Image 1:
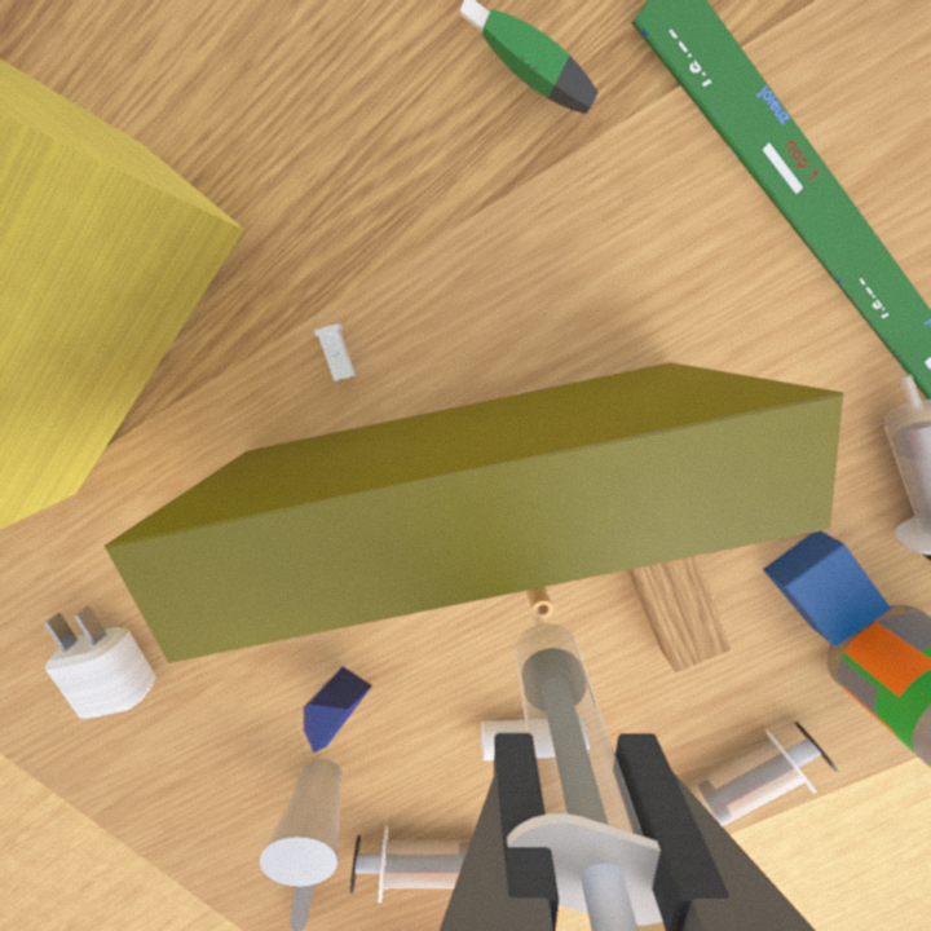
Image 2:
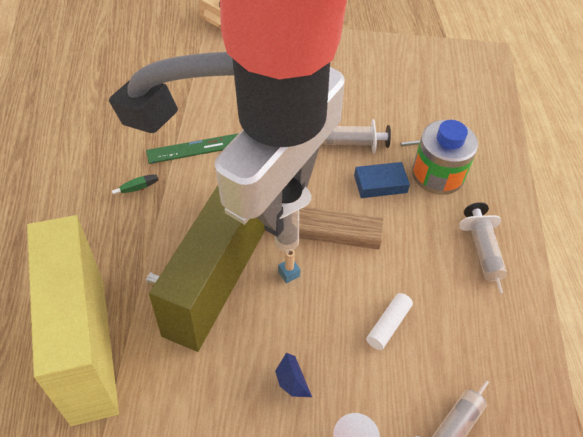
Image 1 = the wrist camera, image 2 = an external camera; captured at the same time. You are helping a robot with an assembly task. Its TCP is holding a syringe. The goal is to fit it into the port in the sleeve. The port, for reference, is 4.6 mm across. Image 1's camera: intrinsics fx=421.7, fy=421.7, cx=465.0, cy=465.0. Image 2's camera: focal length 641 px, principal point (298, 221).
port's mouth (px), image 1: (542, 609)
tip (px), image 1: (536, 612)
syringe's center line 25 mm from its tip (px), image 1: (549, 665)
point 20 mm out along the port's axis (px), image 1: (557, 650)
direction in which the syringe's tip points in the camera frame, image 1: [0.00, -0.31, 0.95]
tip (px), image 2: (287, 252)
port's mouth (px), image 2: (290, 252)
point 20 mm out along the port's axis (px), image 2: (291, 239)
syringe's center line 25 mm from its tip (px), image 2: (286, 237)
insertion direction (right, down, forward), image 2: [-0.05, 0.58, 0.81]
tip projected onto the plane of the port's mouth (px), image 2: (287, 254)
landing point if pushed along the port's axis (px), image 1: (534, 607)

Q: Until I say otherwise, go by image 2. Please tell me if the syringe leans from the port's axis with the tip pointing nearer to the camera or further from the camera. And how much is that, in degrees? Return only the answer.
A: further, 3 deg

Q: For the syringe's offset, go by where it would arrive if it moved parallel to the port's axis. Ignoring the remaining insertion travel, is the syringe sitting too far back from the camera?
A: No.

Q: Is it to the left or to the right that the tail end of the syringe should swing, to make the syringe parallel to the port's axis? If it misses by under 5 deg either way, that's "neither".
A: neither

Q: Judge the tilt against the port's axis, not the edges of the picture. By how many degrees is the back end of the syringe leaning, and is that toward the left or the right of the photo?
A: 2°, toward the left.
